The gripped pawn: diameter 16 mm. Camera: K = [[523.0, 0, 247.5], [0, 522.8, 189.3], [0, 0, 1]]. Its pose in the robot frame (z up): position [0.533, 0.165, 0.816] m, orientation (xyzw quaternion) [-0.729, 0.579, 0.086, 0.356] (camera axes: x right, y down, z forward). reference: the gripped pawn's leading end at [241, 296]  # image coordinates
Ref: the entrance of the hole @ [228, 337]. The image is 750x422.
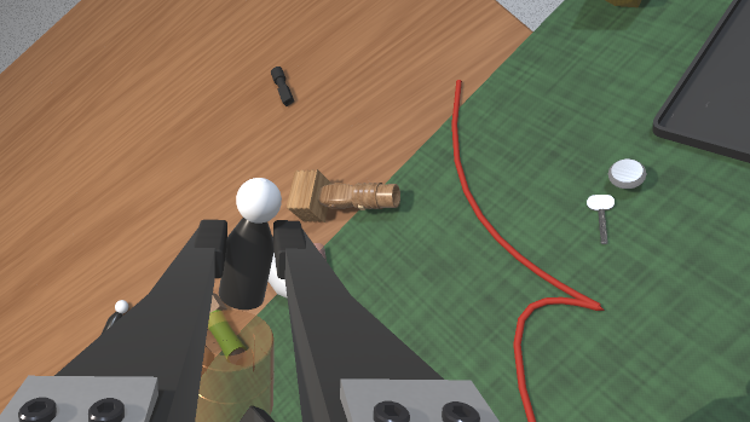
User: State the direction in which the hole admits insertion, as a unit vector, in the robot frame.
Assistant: [-0.69, 0.18, -0.70]

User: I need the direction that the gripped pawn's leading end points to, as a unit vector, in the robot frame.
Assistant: [-0.74, 0.31, -0.60]

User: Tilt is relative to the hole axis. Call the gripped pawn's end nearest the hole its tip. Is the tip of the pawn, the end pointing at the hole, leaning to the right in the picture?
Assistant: No

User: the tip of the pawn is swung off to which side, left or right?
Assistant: left

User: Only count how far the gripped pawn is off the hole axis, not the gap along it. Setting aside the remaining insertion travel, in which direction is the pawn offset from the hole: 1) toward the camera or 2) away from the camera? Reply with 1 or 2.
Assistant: 2

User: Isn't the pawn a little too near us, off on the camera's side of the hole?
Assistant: No

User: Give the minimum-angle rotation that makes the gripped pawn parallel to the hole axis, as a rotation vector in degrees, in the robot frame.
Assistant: [-6, -6, 5]

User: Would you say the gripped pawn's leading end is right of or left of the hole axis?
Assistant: right
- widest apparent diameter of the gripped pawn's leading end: 43 px
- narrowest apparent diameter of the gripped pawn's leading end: 26 px
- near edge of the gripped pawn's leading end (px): [241, 309]
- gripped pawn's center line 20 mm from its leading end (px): [250, 247]
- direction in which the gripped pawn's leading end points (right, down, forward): [-0.15, 0.89, 0.42]
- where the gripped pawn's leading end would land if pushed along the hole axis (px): [241, 317]
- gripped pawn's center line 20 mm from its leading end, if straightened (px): [239, 246]
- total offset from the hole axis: 11.1 mm
